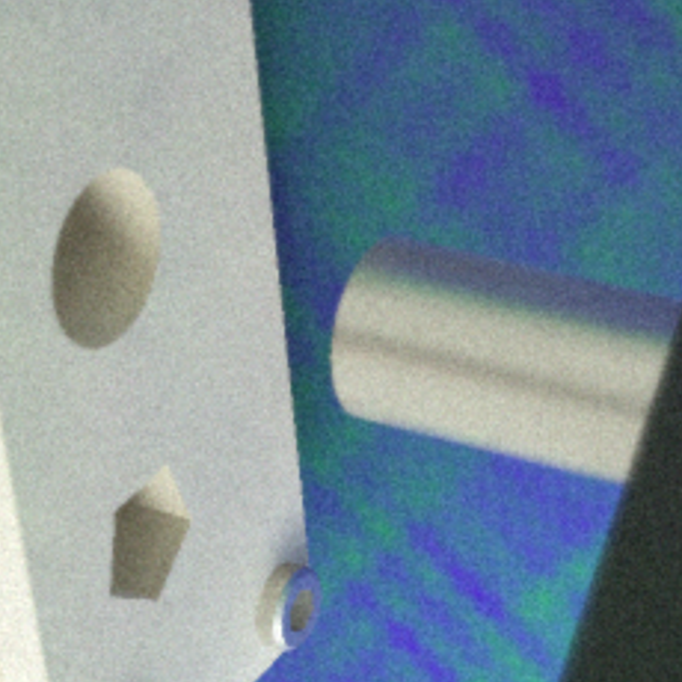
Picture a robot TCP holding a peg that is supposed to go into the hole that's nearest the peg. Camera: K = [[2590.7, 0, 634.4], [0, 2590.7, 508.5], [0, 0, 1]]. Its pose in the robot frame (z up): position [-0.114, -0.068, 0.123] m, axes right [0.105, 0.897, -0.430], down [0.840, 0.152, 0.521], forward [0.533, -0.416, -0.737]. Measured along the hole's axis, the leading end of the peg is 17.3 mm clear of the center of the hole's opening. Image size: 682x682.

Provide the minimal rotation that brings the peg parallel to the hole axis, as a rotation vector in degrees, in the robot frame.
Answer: [0, 0, 0]
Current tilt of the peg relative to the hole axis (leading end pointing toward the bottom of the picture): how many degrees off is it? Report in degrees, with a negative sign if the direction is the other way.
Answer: 0.0
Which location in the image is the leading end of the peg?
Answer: (379, 326)
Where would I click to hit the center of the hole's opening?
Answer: (107, 259)
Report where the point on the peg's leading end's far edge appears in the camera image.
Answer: (420, 336)
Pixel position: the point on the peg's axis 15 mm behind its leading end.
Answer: (637, 389)
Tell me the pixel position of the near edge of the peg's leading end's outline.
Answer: (336, 316)
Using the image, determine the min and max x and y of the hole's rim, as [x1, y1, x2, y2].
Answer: [51, 169, 160, 348]
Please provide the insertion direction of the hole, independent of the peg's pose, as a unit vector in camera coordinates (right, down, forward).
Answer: [-0.90, -0.24, 0.36]
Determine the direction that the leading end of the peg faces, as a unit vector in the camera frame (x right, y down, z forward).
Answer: [-0.90, -0.24, 0.36]
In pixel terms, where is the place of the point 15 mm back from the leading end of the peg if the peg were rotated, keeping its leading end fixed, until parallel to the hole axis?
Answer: (637, 389)
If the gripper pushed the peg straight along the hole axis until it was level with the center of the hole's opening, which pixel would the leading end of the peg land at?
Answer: (107, 260)
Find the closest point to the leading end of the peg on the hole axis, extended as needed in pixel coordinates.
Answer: (380, 326)
